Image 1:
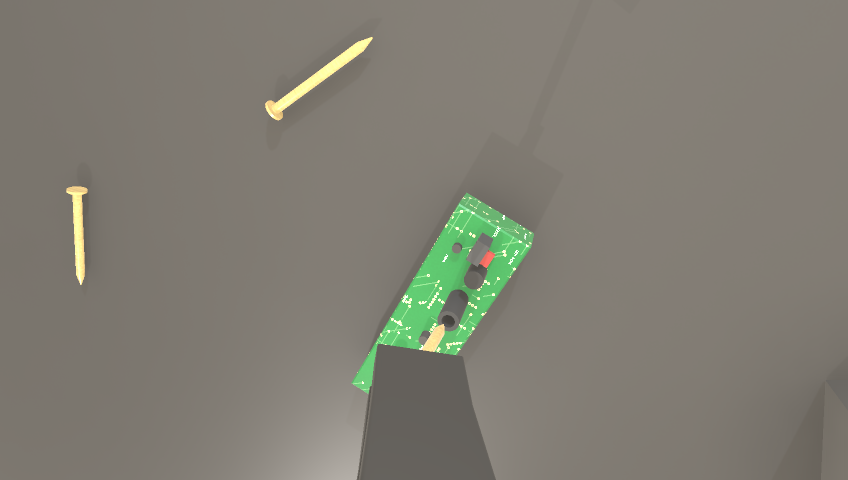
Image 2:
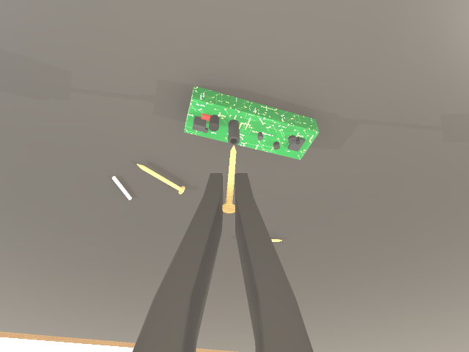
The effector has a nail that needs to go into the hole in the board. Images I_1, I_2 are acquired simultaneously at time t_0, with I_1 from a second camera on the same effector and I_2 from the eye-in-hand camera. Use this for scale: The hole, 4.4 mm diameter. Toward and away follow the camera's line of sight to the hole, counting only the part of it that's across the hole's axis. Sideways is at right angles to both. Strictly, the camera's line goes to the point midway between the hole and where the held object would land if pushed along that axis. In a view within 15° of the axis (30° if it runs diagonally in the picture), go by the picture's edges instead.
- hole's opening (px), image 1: (448, 321)
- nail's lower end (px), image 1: (443, 324)
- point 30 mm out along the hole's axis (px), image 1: (424, 372)
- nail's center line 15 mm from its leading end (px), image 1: (430, 345)
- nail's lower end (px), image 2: (233, 145)
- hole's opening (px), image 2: (233, 141)
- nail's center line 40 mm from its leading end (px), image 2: (229, 198)
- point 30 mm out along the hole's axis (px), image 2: (233, 177)
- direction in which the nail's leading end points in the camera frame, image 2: [0.05, -0.77, 0.64]
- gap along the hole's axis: 2.9 mm
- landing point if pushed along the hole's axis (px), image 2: (233, 142)
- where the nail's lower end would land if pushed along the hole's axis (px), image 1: (445, 320)
